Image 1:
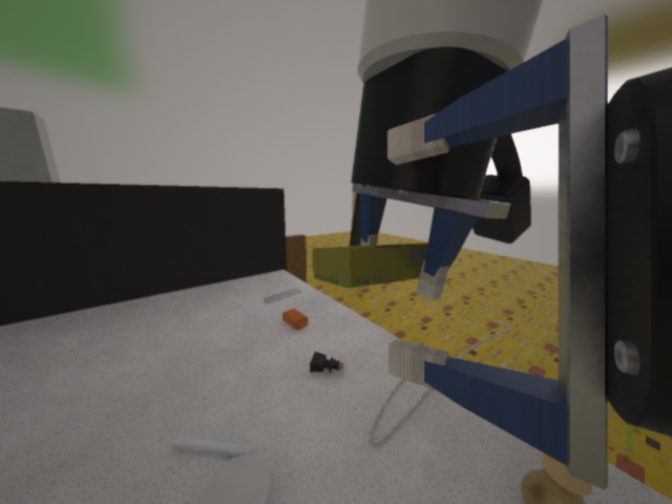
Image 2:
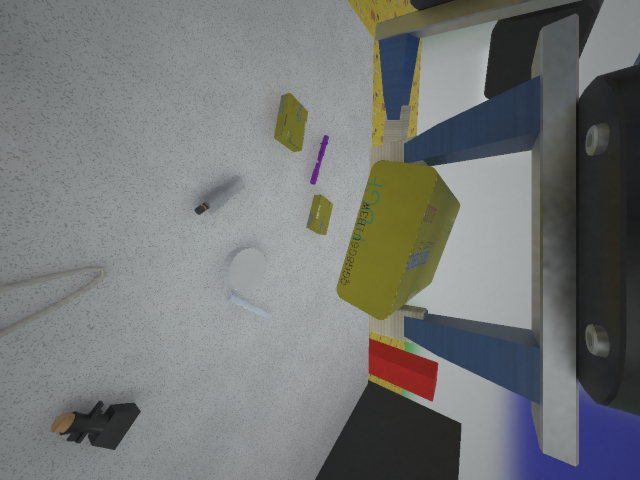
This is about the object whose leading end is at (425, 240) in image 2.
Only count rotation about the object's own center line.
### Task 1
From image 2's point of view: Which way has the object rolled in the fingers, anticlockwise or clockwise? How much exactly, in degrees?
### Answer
18.4° clockwise
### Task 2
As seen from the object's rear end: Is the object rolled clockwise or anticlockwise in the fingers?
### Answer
Clockwise
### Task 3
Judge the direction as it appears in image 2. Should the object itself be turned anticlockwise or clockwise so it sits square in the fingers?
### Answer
Anticlockwise
